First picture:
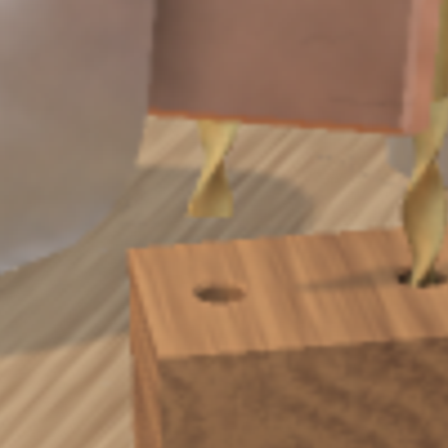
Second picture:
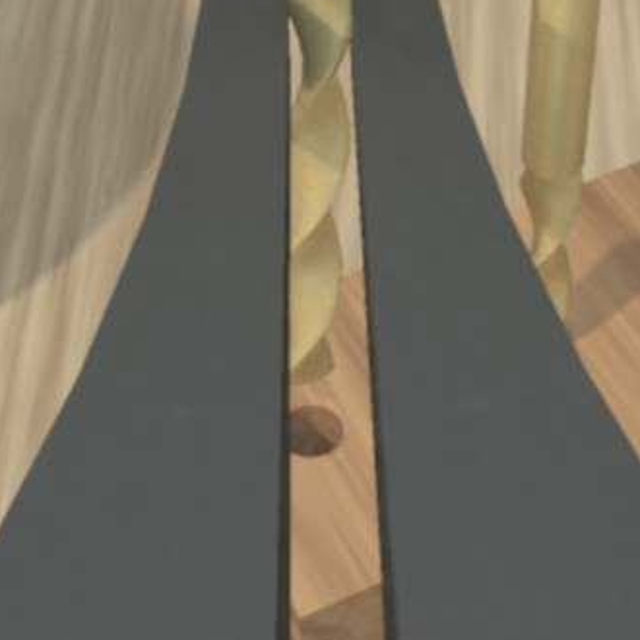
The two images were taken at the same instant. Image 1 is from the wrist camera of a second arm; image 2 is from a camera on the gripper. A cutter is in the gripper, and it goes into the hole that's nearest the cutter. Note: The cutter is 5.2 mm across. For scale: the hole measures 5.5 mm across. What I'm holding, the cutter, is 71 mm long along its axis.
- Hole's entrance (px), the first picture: (221, 291)
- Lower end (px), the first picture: (210, 214)
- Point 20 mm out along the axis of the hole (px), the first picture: (219, 125)
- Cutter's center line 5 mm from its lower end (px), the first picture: (213, 171)
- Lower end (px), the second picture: (304, 373)
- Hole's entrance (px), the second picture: (311, 426)
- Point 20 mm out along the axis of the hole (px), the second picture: (305, 269)
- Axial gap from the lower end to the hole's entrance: 10.5 mm
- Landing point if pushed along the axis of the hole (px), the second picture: (308, 452)
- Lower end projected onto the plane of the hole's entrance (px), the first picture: (211, 300)
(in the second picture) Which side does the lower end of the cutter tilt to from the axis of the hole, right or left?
Left
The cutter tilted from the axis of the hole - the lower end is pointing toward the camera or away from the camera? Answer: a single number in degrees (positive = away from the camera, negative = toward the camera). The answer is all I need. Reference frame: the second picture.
-5
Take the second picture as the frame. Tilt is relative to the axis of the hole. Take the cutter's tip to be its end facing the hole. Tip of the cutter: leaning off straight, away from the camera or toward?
Toward
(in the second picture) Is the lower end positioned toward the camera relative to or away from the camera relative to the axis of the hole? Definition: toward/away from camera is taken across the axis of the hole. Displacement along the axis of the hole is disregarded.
Toward
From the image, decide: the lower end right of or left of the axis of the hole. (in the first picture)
Left
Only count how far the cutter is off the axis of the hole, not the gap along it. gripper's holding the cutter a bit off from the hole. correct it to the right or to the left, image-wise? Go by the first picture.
to the right
